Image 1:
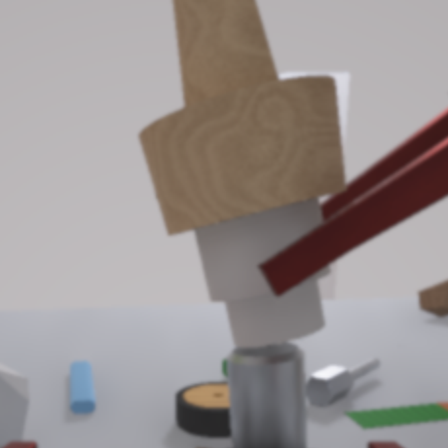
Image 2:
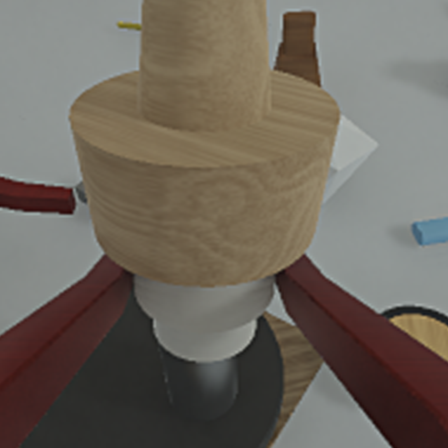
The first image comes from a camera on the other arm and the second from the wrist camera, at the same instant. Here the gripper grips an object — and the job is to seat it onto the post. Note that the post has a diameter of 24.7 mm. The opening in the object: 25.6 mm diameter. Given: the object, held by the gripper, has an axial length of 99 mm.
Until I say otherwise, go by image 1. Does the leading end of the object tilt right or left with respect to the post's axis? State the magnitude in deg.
9 degrees right
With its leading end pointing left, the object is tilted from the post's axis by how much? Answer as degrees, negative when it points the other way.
-9
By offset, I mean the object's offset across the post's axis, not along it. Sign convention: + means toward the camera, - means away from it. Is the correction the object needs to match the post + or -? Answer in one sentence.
The correction is +.
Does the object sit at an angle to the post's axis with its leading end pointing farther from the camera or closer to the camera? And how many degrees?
1 degree closer
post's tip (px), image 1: (264, 348)
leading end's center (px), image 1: (279, 334)
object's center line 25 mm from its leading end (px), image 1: (263, 255)
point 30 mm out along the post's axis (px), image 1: (260, 250)
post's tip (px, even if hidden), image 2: (194, 315)
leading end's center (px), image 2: (204, 322)
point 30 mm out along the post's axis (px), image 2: (187, 245)
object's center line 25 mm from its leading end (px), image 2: (204, 254)
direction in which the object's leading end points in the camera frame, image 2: [0.01, 0.81, 0.58]
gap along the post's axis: 3.4 mm
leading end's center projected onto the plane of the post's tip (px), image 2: (205, 329)
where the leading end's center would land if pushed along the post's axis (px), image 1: (279, 345)
